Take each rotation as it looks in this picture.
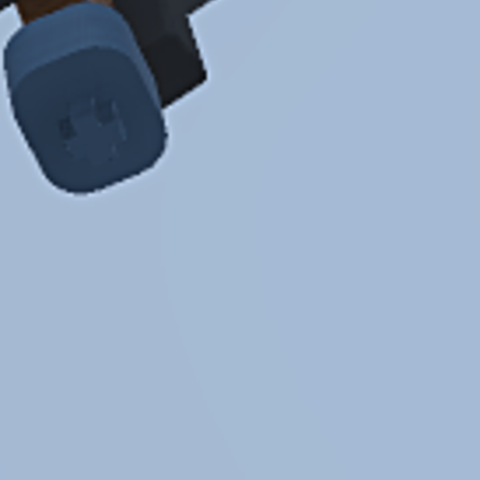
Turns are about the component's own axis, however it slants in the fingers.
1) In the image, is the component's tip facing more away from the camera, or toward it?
Toward
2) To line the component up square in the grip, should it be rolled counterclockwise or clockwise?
Counterclockwise
